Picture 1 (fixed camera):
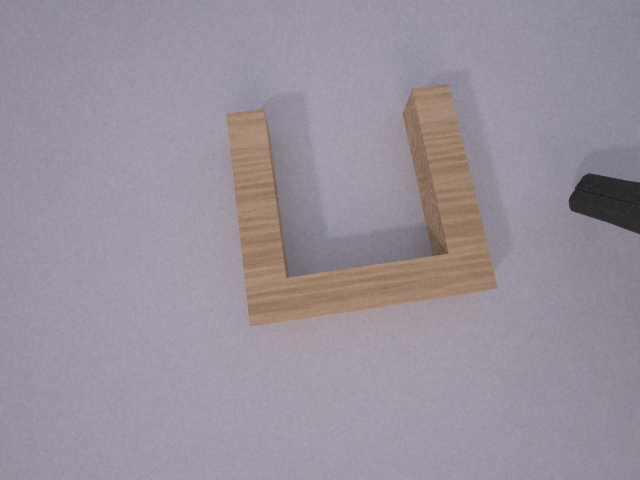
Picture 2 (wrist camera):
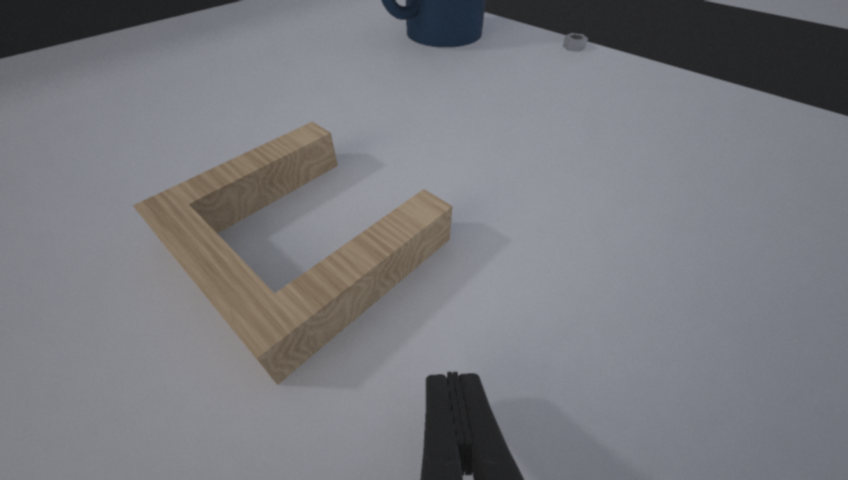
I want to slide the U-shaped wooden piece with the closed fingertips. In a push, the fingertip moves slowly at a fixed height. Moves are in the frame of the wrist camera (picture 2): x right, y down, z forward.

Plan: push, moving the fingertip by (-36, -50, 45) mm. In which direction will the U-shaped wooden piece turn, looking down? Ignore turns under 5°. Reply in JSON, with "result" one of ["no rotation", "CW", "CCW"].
{"result": "CCW"}
